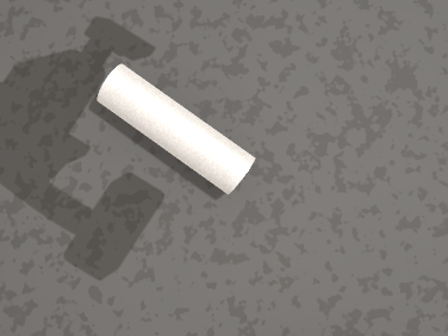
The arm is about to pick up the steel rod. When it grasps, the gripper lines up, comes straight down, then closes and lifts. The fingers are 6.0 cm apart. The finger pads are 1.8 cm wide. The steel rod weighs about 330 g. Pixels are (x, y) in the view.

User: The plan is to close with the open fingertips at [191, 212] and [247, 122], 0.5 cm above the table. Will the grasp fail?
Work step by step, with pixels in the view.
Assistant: Way in: clear.
The fingers overlap it by 2.0 cm from their tips.
Width at the pads: 2.5 cm
Once gripped, the pads press on it head-on.
Weight: about 330 g
Center of mass: [175, 129], 3.2 cm horizontally from the middle of where it's gripped
The pads can hold that.
Answer: No
